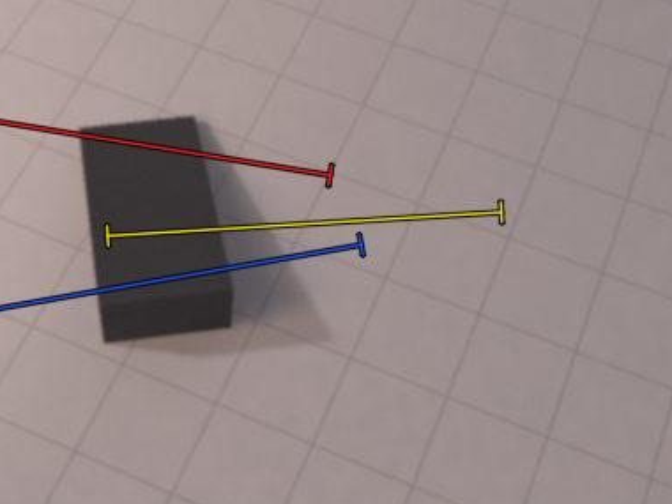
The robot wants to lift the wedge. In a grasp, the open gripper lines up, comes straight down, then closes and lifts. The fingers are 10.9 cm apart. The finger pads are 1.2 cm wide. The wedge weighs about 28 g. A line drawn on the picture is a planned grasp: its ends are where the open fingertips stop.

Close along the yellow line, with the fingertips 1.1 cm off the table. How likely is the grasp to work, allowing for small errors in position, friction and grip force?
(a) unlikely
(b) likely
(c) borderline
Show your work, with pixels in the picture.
Open fingertips: [107, 235] and [501, 212]
Way in: a finger hits the wedge at [105, 243].
Answer: a
